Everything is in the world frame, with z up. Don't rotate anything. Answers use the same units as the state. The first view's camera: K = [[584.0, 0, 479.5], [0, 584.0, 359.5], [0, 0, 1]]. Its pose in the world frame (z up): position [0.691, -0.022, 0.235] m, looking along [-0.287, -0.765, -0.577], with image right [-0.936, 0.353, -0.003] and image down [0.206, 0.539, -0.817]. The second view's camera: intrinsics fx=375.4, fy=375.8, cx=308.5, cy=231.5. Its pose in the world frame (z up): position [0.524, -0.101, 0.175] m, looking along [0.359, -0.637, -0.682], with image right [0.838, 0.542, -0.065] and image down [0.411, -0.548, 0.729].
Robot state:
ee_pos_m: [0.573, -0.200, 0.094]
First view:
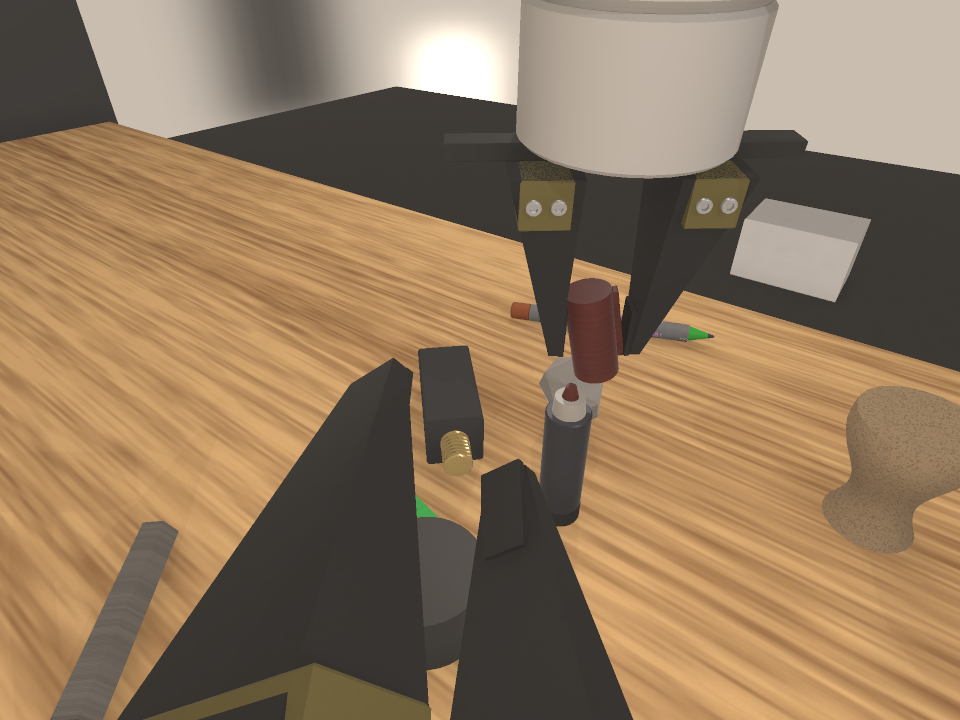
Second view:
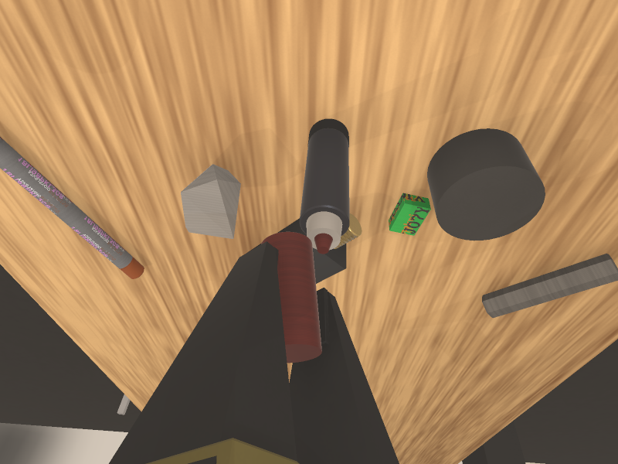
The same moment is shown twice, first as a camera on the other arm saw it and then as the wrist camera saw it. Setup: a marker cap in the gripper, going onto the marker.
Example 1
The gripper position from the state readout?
[0.573, -0.200, 0.094]
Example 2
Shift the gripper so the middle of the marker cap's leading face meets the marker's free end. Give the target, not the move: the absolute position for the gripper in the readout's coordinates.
[0.587, -0.196, 0.092]
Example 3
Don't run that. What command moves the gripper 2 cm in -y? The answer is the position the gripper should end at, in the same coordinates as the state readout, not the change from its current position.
[0.573, -0.220, 0.094]
